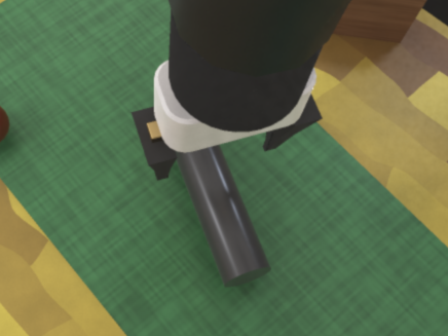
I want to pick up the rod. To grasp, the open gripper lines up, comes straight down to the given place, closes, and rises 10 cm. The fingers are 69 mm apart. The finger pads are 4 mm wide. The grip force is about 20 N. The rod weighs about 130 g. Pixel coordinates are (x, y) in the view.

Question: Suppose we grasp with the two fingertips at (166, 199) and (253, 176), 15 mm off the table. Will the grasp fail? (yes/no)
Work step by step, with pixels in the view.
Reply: Way in: clear.
The fingers overlap it by 21 mm from their tips.
Width at the pads: 34 mm
Once gripped, the pads press on it head-on.
Weight: about 130 g
Center of mass: (210, 185), 1 mm horizontally from the middle of where it's gripped
The pads can hold that.
Answer: no
